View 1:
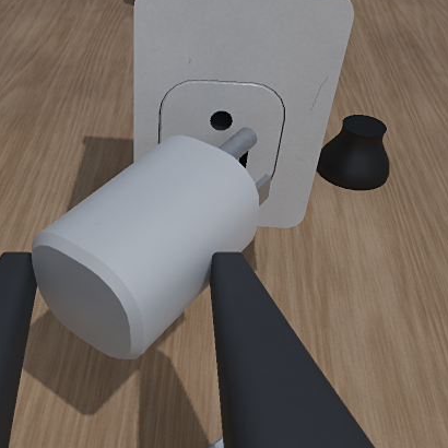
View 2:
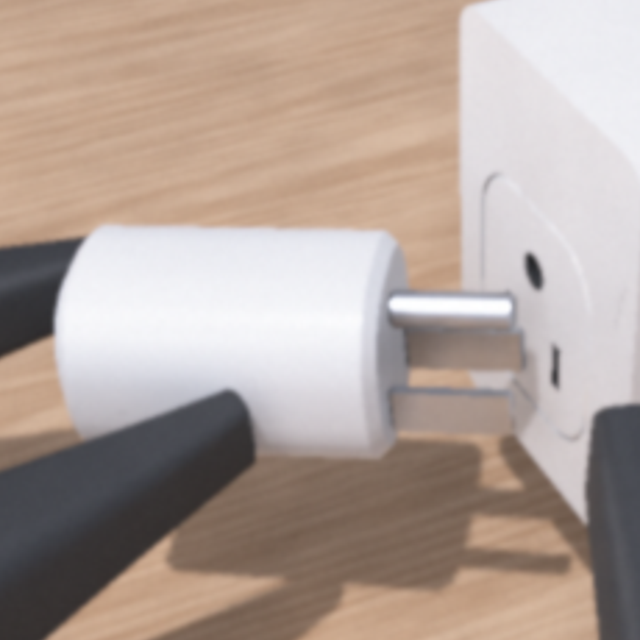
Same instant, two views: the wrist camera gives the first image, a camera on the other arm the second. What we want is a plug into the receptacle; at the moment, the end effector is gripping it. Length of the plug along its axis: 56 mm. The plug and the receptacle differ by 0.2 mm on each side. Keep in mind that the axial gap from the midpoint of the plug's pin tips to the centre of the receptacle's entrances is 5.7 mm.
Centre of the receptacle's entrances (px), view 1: (218, 142)
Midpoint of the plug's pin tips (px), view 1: (246, 157)
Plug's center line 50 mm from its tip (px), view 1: (103, 283)
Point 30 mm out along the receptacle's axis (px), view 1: (219, 220)
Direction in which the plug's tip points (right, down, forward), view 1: [0.62, -0.56, 0.55]
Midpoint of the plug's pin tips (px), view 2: (517, 349)
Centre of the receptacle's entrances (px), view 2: (532, 308)
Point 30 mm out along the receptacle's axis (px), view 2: (319, 375)
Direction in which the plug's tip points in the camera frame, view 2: [0.98, 0.04, -0.18]
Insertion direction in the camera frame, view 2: [0.91, -0.29, 0.30]
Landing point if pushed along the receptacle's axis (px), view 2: (557, 336)
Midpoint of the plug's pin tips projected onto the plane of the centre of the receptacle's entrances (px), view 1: (245, 144)
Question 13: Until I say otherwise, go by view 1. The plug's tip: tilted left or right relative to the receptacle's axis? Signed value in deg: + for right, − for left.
34.3
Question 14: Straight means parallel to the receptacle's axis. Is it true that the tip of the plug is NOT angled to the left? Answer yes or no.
yes
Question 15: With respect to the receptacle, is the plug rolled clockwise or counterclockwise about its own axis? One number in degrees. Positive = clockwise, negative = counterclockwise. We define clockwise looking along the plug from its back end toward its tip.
-1.3
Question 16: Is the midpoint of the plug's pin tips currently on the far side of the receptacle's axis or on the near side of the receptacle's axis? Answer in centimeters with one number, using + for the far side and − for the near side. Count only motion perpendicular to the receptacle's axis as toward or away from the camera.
0.1
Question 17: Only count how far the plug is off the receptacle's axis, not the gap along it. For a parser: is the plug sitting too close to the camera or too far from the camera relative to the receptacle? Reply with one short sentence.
It is too far from the camera.
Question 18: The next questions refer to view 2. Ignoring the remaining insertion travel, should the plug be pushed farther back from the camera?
Yes.
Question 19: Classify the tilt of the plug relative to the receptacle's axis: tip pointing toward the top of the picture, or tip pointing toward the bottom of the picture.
Down
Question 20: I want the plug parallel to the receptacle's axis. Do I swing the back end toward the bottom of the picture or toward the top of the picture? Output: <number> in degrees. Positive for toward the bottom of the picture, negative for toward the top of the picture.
19.1
